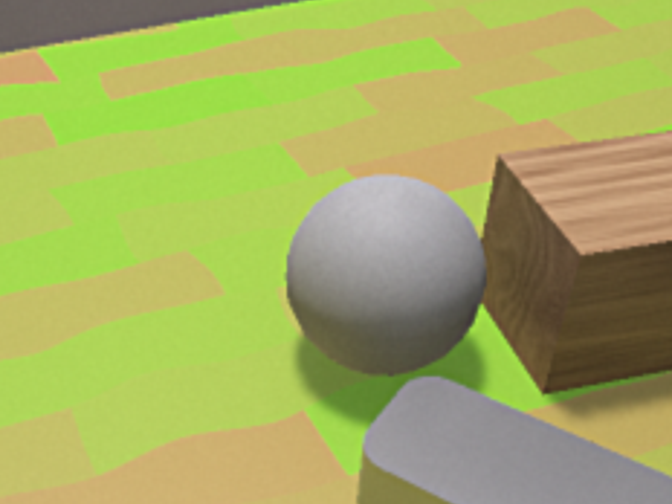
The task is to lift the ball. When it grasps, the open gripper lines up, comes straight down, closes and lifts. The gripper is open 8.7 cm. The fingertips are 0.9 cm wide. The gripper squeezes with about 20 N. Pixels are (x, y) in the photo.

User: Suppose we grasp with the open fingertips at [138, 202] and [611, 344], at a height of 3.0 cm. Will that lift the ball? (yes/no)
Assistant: no
